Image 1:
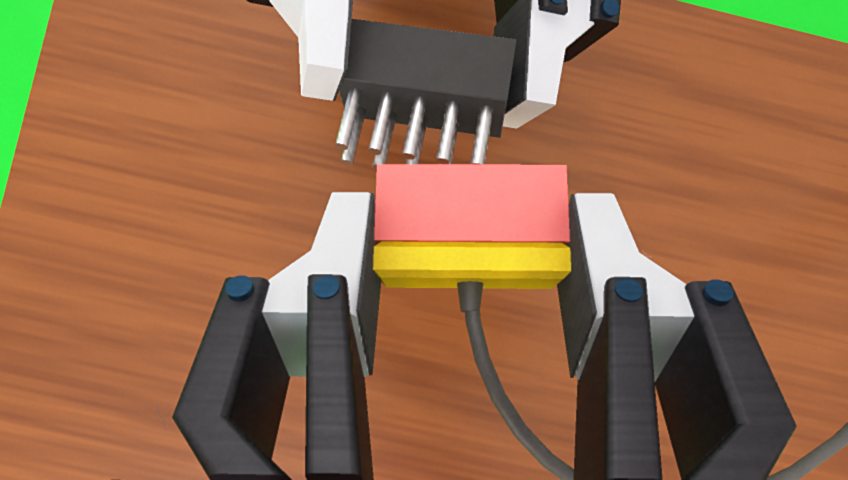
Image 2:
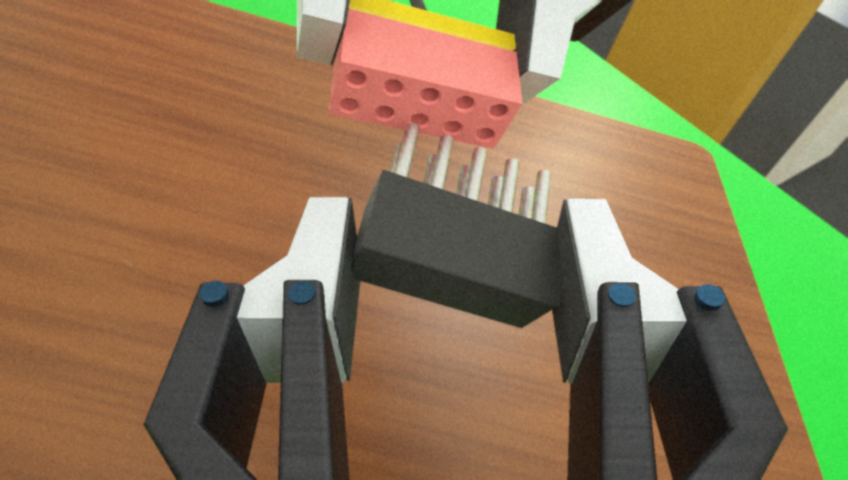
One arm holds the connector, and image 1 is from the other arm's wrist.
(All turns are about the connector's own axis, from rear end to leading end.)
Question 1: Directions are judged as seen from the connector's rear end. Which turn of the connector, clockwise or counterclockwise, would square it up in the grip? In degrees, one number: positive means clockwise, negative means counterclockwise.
-18
